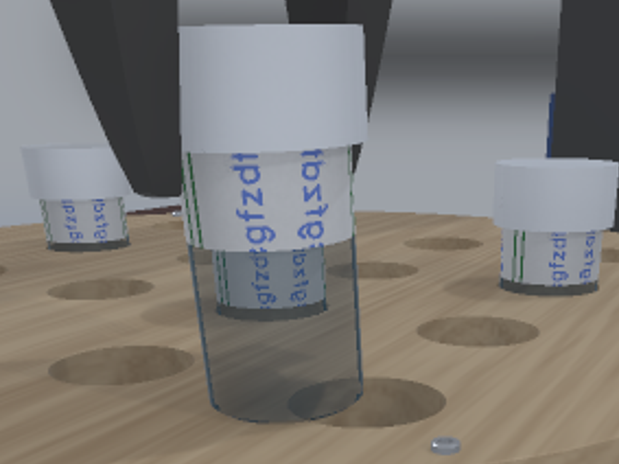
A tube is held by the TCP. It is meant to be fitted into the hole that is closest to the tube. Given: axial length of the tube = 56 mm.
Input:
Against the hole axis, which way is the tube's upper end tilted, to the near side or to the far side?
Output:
near side

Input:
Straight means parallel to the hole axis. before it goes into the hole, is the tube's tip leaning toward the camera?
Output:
no

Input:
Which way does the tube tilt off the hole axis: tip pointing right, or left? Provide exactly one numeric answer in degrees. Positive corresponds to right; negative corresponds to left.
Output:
1

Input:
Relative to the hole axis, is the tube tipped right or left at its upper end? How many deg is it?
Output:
left, 1°
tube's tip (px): (287, 398)
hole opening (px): (367, 400)
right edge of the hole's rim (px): (445, 398)
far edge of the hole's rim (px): (362, 377)
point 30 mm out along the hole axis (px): (362, 220)

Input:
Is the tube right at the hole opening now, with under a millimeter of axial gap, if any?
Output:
yes
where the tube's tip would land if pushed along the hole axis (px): (287, 401)
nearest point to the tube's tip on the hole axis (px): (366, 397)
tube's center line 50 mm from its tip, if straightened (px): (264, 73)
